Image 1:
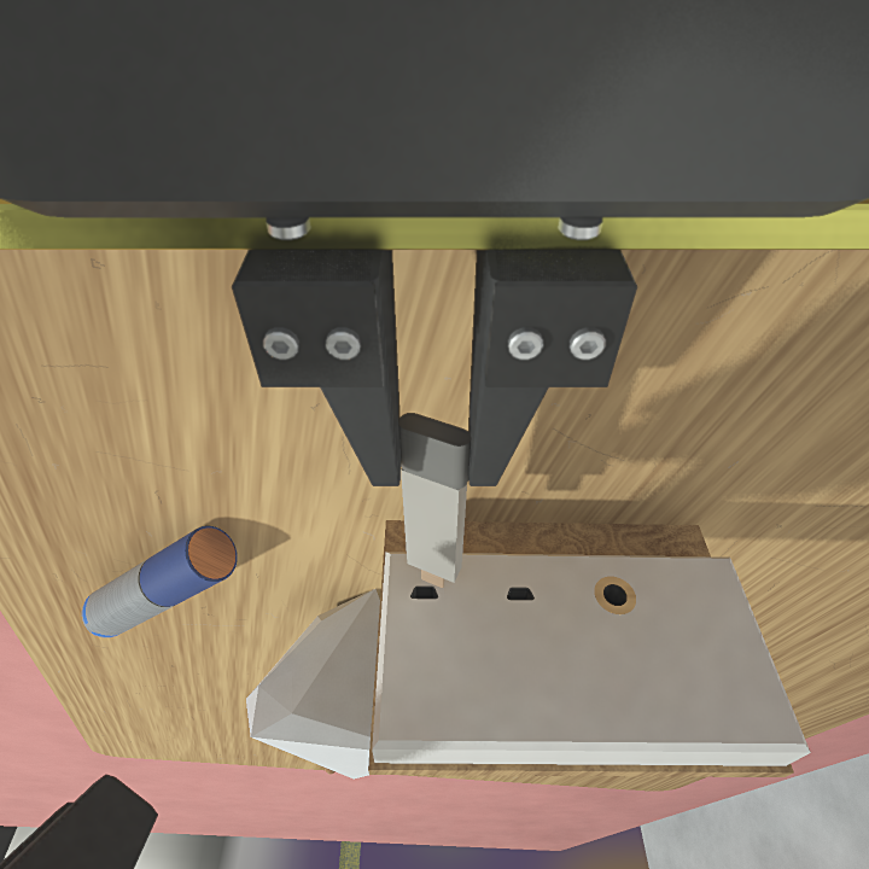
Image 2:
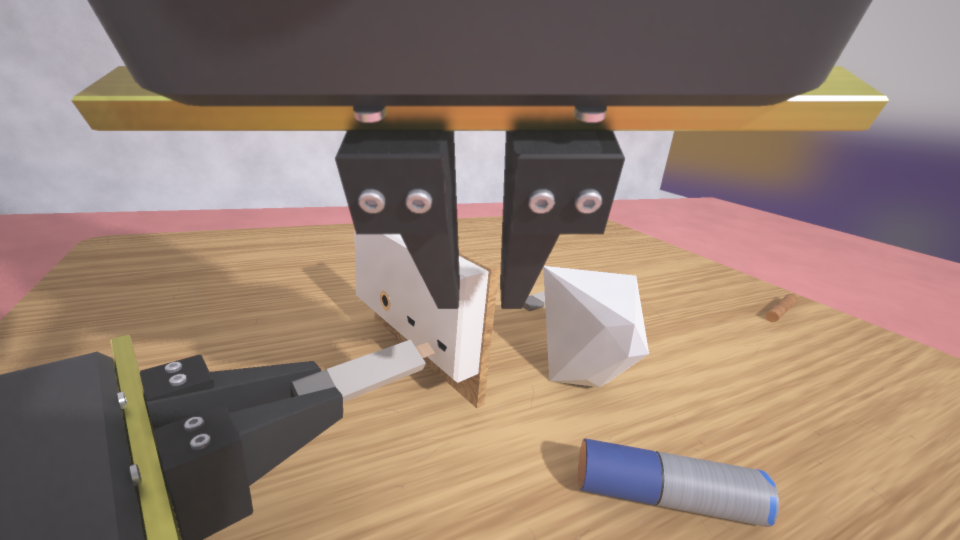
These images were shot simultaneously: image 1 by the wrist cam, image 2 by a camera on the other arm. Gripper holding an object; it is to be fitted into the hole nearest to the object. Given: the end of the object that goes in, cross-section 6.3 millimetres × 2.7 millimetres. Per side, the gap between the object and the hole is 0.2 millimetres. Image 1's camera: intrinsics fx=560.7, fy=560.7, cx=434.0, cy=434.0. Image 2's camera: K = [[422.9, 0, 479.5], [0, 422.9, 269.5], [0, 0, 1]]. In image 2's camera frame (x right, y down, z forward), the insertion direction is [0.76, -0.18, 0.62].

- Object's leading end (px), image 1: (434, 579)
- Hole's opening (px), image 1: (424, 592)
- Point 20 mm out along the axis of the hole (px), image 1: (425, 552)
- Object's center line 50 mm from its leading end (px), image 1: (434, 452)
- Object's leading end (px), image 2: (430, 349)
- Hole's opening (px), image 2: (441, 346)
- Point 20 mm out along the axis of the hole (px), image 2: (401, 360)
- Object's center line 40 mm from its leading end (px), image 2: (343, 382)
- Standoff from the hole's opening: 4 mm
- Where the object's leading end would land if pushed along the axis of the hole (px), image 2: (438, 346)
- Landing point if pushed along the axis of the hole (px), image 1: (433, 587)
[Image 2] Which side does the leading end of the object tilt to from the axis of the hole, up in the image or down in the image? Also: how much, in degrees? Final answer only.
Up, 1°
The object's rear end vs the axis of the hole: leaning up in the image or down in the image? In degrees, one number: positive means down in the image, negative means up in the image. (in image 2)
1
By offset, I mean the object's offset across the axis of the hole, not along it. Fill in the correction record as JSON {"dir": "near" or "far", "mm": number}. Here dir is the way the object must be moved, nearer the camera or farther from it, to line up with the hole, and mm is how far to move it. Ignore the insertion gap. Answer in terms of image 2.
{"dir": "near", "mm": 3}
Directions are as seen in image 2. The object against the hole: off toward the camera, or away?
away
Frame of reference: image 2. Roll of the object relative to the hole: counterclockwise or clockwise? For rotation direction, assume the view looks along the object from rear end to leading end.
Clockwise
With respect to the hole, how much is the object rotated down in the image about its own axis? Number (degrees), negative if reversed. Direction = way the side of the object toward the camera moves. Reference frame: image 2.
24
